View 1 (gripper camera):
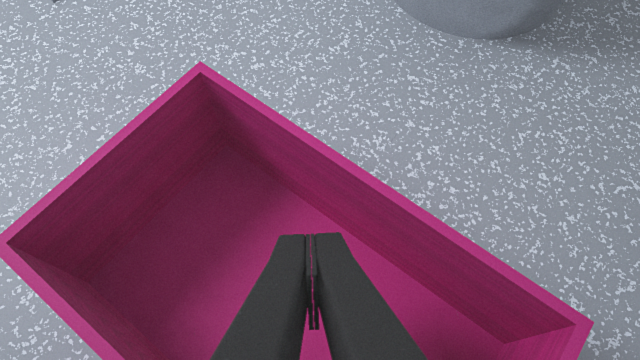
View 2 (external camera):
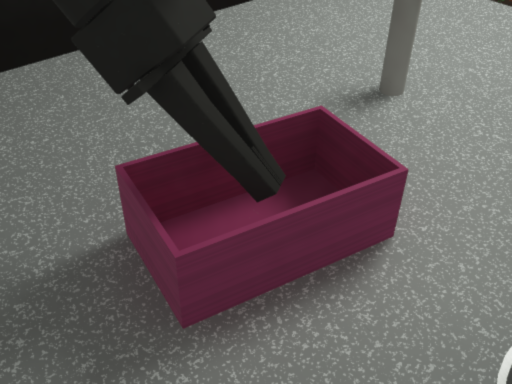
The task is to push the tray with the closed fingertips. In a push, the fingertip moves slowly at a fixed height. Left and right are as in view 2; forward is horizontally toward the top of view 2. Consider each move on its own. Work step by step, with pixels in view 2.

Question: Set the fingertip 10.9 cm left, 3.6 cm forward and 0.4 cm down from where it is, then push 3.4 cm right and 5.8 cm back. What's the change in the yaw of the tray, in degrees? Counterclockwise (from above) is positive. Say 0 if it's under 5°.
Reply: Center of mass: [260, 211]
Path: [114, 159] to [150, 213]
Looking along the push, its line passes 7.7 cm right of the center of mass.
Pushing on the right turns it counterclockwise.
Answer: 23

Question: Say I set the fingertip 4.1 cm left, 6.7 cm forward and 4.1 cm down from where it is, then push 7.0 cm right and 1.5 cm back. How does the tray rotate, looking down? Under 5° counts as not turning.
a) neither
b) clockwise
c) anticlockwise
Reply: Center of mass: [260, 211]
Path: [215, 176] to [306, 189]
Looking along the push, its line passes 4.6 cm left of the center of mass.
Pushing on the left turns it clockwise.
Answer: b

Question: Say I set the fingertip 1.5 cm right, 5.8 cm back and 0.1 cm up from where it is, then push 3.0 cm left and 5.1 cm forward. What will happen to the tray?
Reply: Center of mass: [260, 211]
Path: [300, 251] to [247, 194]
Looking along the push, its line passes 1.8 cm left of the center of mass.
Pushing on the left turns it clockwise.
Answer: It slides, and turns clockwise by about 20° (seen from above).

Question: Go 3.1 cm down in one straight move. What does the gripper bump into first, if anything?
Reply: Path of the gripper's tip: [271, 188] to [270, 224]
Height above the table: 5.2 cm to 2.1 cm
Nothing is in the way.
Answer: Nothing

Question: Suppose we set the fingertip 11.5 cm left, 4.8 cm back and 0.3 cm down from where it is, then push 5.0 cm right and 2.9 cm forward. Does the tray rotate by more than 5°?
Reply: Center of mass: [260, 211]
Path: [74, 241] to [167, 210]
Looking along the push, its line passes 0.3 cm left of the center of mass.
That leaves almost no lever to turn it.
Answer: No

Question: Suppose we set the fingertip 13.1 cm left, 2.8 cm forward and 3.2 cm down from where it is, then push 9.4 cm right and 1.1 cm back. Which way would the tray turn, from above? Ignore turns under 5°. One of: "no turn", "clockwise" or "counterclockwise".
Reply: Center of mass: [260, 211]
Path: [87, 197] to [217, 209]
Looking along the push, its line passes 0.1 cm left of the center of mass.
The fingertip meets that side 53° from head-on, so it slides along it, and the force ends up right of the center of mass.
That turns it counterclockwise.
Answer: counterclockwise

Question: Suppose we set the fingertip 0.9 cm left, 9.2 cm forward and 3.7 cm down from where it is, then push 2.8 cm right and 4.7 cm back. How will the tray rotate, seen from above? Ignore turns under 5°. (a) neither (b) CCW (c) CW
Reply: Center of mass: [260, 211]
Path: [256, 156] to [293, 192]
Looking along the push, its line passes 3.7 cm left of the center of mass.
Pushing on the left turns it clockwise.
Answer: c

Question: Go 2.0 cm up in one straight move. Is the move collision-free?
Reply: Path of the gripper's tip: [271, 188] to [272, 163]
Height above the table: 5.2 cm to 7.2 cm
Nothing is in the way.
Answer: Yes.
